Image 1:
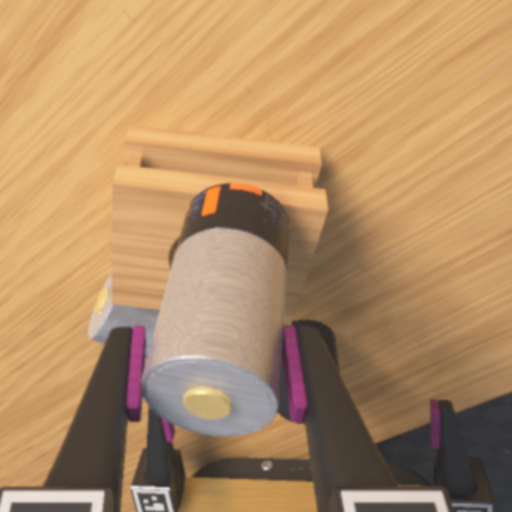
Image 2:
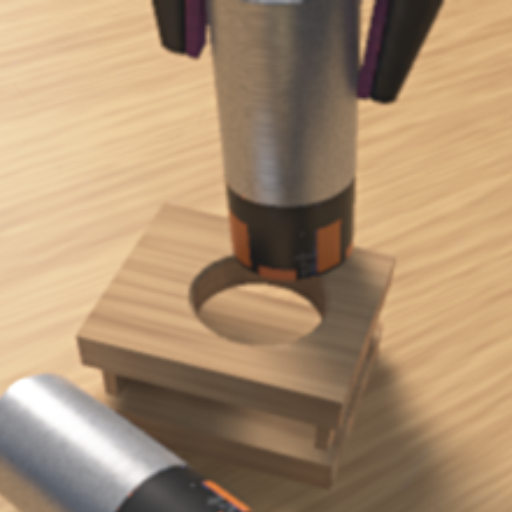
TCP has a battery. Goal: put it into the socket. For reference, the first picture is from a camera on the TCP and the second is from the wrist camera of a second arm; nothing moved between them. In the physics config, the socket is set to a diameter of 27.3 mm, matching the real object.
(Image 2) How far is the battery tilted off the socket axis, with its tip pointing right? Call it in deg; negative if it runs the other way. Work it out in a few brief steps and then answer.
Tip at (292,243)
30 mm back along its center line: (287,96)
If it were straight, that would be at (301,98)
The difference has a component of 14.2 px left
At about 5.52 px/mm, that's 14.2 / 5.52 = 2.6 mm
Its back end leans asin(2.6 / 30) = 5° that way, so its tip points right
=> 5
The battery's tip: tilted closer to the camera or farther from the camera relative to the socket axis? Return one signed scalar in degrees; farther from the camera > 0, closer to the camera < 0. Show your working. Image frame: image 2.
If it were straight, the battery would be seen about 55° from end-on
It's seen about 56° from end-on
Its back end leans 56 - 55 = 1° farther from the camera, so its tip points closer to the camera
=> -1
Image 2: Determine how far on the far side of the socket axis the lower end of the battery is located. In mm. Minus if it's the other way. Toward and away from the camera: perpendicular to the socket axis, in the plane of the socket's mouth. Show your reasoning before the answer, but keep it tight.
Image 2: tip at (292,243), socket at (259,296)
Image 1: tip at (237,222), socket at (221,262)
Let g be the gap along the axis, d the offset away from image 2's camera, and s the offset to the right in image 2
s ≈ 6.3 mm
In image 2 it looks 10.9 mm out along the axis: 0.78 g + 0.62 d - 0.01 s = 10.9
In image 1 it looks -10.1 mm out along the axis: 0.72 g - 0.68 d - 0.13 s = -10.1
Solving: g = 1.7 mm, d = 15.5 mm
=> 15.5
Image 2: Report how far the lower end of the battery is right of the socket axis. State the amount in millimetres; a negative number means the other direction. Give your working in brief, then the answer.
Tip at (292,243), socket at (259,296)
Gap along the axis ≈ 1.7 mm
Pushed straight in, it lands at (292,250)
Its miss has a component of 30.5 px right
Scale that way ≈ 4.8 px/mm
Offset = 30.5 / 4.8 = 6.4 mm
=> 6.4
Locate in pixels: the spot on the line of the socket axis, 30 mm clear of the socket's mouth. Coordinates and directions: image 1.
(216,356)
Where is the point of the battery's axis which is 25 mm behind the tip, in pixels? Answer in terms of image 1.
(224,298)
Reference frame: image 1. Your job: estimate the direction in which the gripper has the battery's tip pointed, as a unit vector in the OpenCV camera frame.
[0.17, -0.63, 0.76]
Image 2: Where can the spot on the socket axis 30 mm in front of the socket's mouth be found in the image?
(263,153)
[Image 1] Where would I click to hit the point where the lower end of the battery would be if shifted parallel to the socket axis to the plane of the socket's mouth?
(237,218)
